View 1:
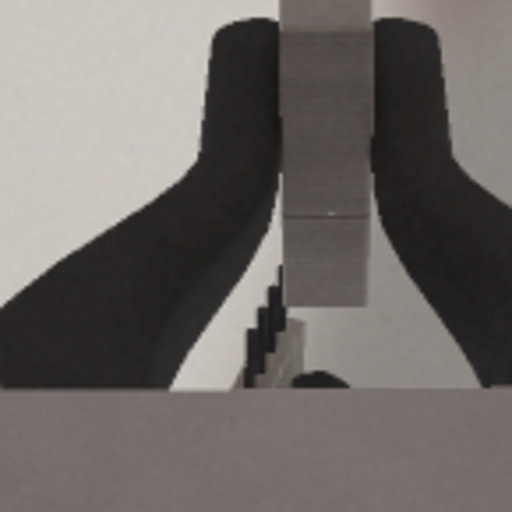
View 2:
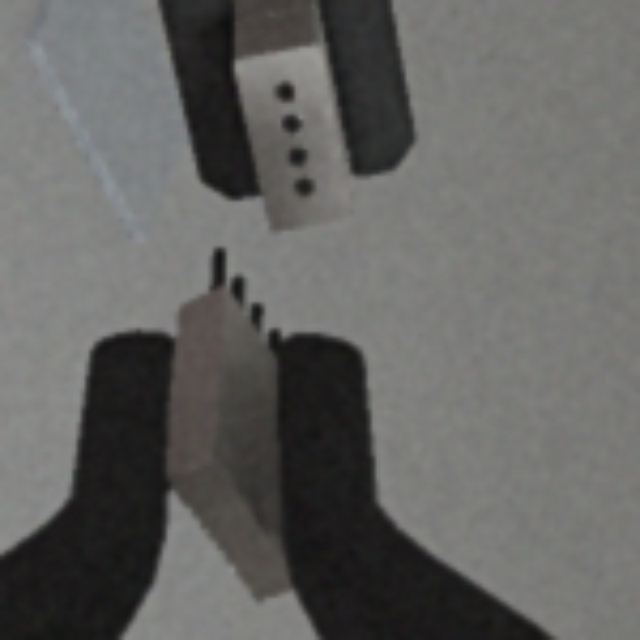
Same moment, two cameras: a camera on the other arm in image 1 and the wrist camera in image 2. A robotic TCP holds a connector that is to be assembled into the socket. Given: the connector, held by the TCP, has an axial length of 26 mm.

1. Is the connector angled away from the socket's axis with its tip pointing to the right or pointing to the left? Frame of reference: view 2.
right
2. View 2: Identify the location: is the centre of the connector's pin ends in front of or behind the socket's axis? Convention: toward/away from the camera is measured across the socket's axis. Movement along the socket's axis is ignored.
behind
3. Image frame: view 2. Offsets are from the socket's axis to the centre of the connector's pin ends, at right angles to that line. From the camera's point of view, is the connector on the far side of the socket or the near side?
The far side
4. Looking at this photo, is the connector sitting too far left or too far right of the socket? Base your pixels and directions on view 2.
It's sitting too far left.
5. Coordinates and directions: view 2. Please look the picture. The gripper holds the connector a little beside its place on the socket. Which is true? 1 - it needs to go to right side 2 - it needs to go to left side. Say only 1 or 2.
1
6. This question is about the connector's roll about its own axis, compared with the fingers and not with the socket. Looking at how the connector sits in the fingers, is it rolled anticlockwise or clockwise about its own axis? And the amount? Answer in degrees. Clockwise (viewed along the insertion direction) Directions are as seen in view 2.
anticlockwise, 31°
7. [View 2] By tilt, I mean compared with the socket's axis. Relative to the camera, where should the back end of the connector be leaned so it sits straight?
Toward the camera
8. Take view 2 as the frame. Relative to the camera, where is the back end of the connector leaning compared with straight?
Away from the camera
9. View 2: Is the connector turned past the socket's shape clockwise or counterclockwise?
counterclockwise
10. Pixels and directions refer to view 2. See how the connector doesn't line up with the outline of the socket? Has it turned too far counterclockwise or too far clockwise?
counterclockwise
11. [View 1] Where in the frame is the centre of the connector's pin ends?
(267, 299)
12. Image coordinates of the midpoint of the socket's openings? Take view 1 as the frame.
(325, 246)
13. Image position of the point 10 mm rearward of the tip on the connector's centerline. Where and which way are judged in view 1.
(264, 381)
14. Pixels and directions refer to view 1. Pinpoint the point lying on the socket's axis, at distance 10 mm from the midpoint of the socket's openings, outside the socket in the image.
(325, 345)
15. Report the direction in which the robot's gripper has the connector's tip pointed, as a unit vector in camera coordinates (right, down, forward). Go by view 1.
[0.06, -0.84, -0.54]
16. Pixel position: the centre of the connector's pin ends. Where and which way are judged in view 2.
(247, 294)
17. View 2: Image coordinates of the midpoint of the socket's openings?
(294, 140)
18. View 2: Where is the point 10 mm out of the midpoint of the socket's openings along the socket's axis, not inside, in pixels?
(298, 197)
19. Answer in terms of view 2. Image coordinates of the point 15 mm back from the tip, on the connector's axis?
(241, 424)
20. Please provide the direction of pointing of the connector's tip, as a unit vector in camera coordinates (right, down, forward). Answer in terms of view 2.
[0.02, -0.51, 0.86]
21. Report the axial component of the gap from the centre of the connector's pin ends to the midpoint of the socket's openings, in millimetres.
10.7 mm
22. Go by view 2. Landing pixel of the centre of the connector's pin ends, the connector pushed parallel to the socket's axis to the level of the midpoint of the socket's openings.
(246, 228)
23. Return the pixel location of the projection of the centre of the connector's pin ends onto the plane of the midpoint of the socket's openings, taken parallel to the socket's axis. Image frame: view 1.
(265, 196)
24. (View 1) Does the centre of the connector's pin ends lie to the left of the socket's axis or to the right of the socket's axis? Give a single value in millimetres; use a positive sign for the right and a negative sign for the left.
-4.7
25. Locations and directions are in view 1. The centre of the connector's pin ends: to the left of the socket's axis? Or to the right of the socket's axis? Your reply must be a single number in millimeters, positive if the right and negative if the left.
-4.7
